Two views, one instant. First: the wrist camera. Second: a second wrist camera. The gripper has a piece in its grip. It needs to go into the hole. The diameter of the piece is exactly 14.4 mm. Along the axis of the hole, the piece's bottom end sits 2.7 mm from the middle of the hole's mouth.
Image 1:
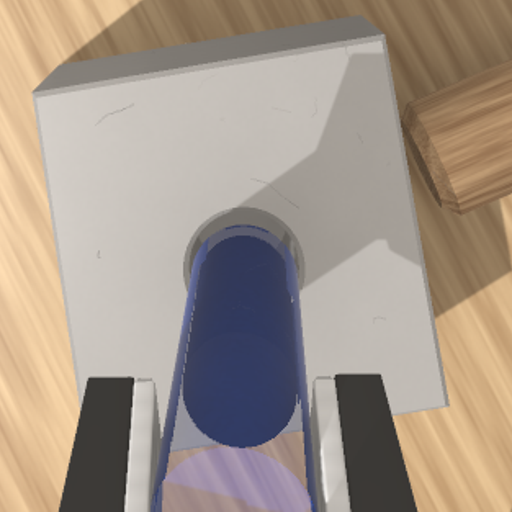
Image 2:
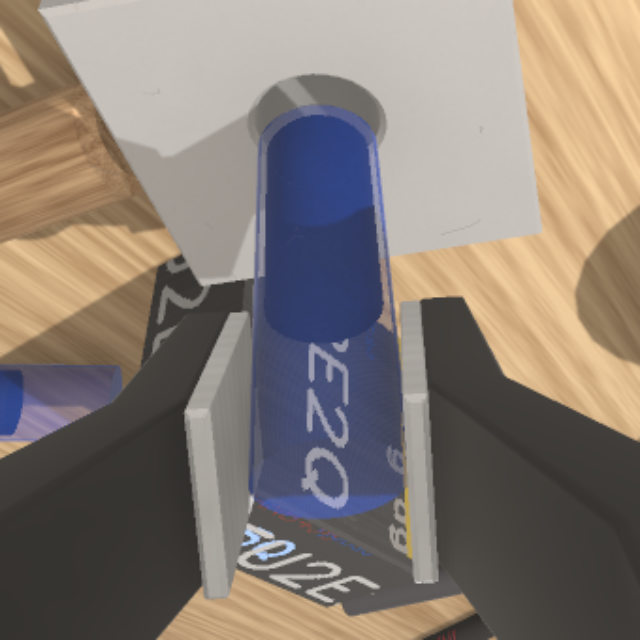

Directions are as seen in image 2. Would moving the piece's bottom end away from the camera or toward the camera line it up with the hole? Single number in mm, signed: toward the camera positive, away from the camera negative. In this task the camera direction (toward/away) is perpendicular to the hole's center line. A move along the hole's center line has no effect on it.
0.5
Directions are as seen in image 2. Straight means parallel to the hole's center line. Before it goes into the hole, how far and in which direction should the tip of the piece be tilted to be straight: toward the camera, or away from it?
3° toward the camera
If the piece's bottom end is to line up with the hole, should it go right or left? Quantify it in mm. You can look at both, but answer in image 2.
left, 0.1 mm
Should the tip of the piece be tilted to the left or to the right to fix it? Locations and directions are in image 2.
The tip should be tilted to the right.
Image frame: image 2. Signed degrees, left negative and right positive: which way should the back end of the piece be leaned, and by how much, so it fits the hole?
-3°
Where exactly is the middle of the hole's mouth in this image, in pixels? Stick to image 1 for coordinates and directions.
(244, 269)
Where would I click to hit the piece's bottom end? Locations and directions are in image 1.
(244, 274)
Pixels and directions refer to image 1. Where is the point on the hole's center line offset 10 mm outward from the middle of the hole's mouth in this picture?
(246, 304)
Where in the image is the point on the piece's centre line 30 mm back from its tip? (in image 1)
(238, 423)
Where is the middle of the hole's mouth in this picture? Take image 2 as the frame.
(317, 125)
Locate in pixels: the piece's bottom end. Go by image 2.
(317, 144)
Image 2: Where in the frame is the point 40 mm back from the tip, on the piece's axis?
(329, 444)
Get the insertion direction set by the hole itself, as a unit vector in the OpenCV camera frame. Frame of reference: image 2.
[-0.07, -0.71, 0.70]
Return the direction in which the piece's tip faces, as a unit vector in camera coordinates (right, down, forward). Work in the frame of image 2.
[-0.12, -0.68, 0.73]
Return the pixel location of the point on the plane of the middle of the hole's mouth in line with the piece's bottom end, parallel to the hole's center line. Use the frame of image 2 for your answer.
(318, 128)
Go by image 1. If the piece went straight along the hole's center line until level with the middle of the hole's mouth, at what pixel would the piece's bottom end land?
(244, 265)
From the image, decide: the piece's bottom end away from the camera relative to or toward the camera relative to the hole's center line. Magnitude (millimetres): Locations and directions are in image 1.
toward, 0.5 mm
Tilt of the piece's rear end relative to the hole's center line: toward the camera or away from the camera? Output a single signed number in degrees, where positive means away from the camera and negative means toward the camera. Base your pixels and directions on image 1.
2
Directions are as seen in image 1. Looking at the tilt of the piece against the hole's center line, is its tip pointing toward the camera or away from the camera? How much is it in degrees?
toward, 2 degrees
